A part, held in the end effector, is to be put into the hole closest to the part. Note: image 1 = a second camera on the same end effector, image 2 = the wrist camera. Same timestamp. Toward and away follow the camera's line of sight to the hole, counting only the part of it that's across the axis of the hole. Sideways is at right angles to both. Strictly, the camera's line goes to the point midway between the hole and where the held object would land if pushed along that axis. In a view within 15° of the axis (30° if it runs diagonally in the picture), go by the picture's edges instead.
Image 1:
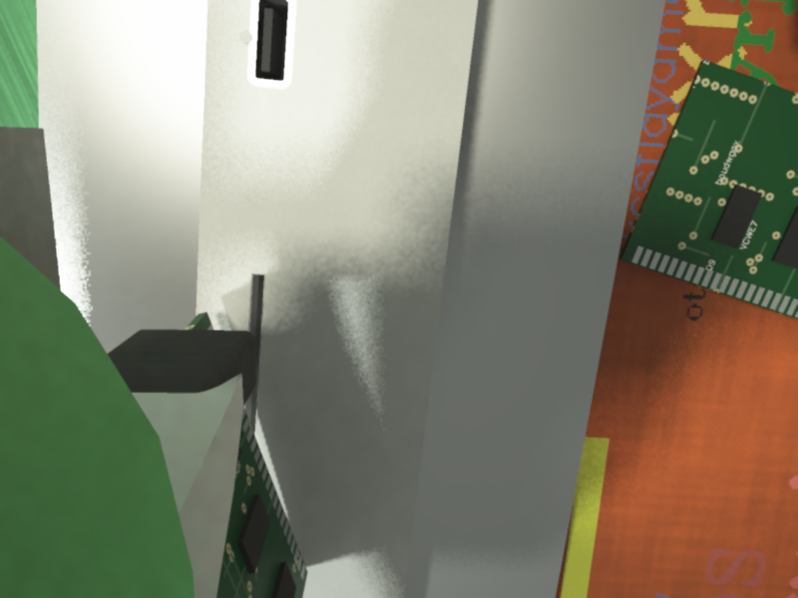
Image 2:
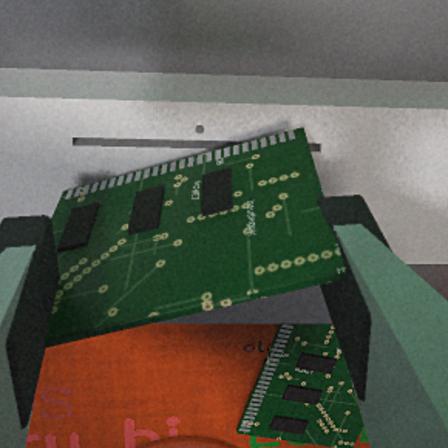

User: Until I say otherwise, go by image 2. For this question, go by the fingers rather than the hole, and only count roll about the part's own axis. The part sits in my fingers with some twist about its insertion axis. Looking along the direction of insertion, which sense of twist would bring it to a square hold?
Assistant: Clockwise

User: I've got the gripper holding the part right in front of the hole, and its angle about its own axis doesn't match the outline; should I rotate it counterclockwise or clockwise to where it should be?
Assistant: Rotate it 21° clockwise.

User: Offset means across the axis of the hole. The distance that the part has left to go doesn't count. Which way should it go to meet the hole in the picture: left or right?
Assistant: Right

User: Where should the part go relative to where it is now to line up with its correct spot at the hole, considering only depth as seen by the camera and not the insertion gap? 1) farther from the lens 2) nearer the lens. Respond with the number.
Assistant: 2

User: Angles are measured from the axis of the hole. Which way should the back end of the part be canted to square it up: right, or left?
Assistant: It should be canted right.
